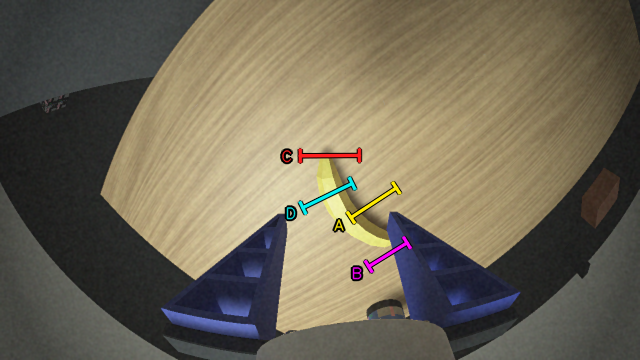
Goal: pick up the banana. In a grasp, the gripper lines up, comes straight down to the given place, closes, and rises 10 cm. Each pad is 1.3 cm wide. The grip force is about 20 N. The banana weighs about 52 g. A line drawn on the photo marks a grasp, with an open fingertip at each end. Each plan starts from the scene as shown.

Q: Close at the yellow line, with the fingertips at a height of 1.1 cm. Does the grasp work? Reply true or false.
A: false

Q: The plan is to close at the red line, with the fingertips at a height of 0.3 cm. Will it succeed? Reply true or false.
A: true

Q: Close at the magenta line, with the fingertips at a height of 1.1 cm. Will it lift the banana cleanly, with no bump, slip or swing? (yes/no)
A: no
